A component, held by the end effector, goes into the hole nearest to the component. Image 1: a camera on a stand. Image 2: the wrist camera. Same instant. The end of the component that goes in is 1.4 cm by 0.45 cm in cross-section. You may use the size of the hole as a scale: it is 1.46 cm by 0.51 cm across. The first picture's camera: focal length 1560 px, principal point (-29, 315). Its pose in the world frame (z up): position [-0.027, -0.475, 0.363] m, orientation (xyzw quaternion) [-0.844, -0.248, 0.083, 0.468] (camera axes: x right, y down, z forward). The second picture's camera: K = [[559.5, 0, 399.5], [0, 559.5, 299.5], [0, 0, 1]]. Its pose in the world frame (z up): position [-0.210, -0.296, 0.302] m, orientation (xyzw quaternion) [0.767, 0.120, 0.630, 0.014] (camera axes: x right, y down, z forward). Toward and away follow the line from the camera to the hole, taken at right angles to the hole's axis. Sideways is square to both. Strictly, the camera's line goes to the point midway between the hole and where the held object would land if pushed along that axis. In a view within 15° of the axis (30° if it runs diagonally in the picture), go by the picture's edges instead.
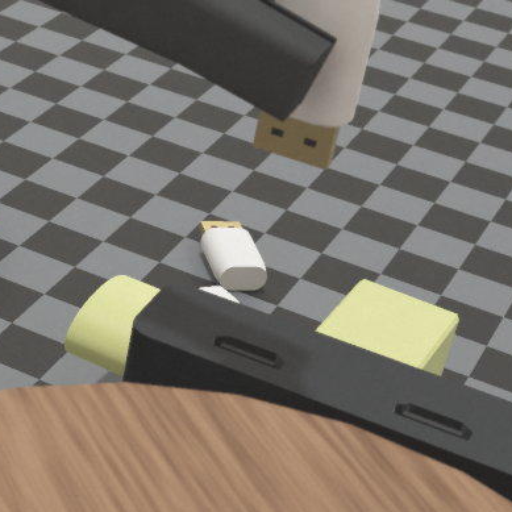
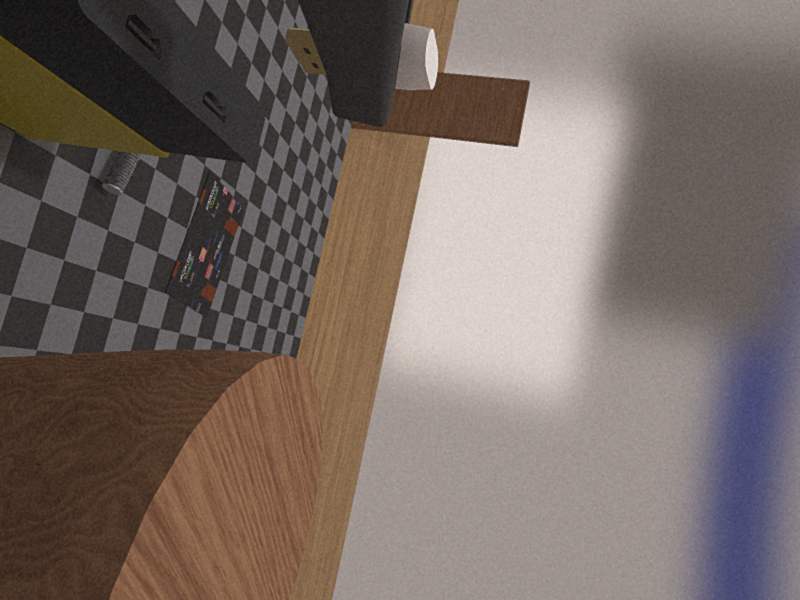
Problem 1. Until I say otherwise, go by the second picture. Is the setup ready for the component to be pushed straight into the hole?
Yes. It's lined up and straight, so slide it straight in.
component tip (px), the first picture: (293, 154)
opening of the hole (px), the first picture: (248, 350)
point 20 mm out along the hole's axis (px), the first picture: (268, 263)
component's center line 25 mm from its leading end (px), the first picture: (322, 24)
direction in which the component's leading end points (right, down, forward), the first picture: [-0.09, 0.83, 0.55]
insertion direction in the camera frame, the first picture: [-0.09, 0.83, 0.55]
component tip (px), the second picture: (297, 48)
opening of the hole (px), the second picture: (145, 35)
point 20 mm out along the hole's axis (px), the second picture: (213, 41)
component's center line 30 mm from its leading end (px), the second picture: (415, 58)
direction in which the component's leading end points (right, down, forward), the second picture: [-0.96, -0.17, 0.21]
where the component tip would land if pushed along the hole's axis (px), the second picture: (145, 35)
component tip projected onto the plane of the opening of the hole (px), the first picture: (247, 350)
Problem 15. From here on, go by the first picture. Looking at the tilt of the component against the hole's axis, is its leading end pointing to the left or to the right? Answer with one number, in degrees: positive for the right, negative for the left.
0
